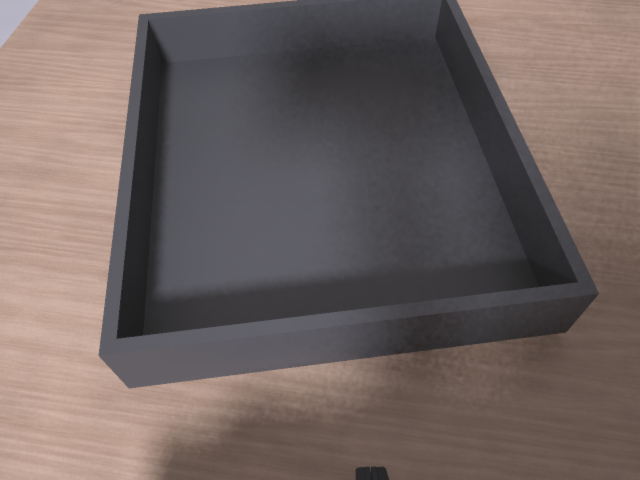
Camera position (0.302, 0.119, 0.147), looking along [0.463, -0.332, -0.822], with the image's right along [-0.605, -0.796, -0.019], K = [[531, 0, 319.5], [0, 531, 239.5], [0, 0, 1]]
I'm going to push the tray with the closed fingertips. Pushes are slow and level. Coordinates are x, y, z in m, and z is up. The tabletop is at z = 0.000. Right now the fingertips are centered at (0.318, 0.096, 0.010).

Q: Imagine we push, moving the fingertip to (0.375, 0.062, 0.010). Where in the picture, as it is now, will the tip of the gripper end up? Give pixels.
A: (333, 245)

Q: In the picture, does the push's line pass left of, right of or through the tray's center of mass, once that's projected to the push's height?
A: Through it

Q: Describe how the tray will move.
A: It slides along with almost no turn.

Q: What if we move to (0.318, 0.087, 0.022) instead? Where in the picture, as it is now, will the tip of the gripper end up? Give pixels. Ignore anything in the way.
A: (401, 437)

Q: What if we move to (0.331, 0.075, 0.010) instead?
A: (398, 381)
